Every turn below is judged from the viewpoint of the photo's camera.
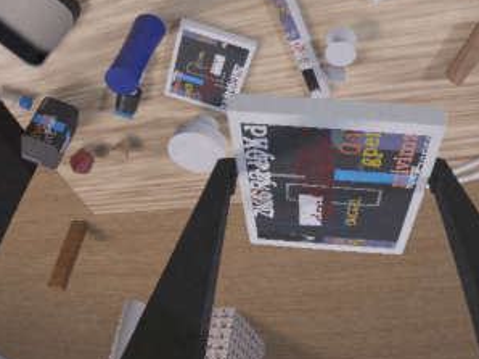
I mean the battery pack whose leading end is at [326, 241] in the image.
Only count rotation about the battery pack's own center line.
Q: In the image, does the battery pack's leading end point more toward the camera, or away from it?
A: away
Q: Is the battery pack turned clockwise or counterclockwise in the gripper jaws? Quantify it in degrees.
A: 5 degrees clockwise
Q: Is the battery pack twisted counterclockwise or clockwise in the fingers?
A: clockwise
